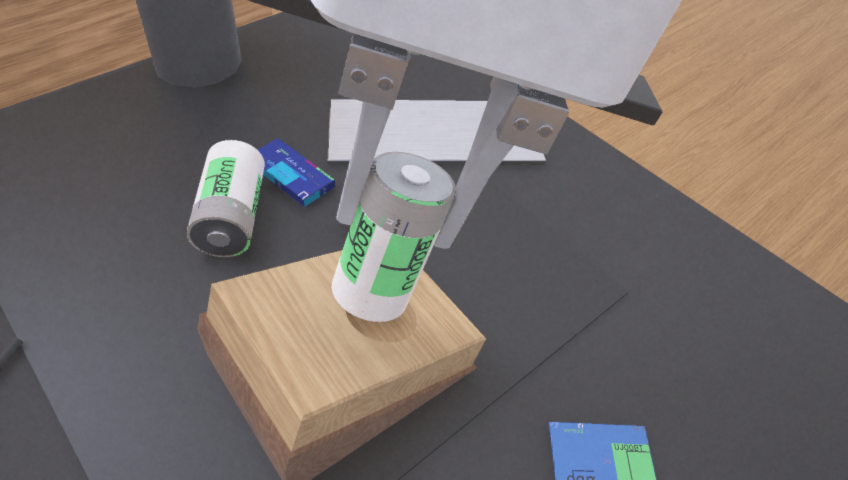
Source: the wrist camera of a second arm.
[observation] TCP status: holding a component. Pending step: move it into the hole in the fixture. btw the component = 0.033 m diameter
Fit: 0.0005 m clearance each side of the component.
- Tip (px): [369, 293]
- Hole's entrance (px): [381, 314]
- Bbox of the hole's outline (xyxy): [345, 287, 416, 342]
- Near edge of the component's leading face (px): [359, 318]
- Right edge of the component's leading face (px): [406, 306]
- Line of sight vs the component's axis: 48°
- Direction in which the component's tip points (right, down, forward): [-0.32, 0.76, 0.57]
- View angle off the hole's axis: 47°
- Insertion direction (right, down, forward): [-0.31, 0.76, 0.57]
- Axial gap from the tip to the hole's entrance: 23.0 mm
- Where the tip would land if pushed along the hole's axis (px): [356, 329]
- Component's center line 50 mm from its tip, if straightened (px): [403, 199]
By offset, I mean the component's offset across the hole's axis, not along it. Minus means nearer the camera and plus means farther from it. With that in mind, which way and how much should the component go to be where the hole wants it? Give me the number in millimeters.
+14.8 mm
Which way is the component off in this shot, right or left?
It's off to the left.
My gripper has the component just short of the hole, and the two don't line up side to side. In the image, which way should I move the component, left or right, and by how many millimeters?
Right, 8.1 mm
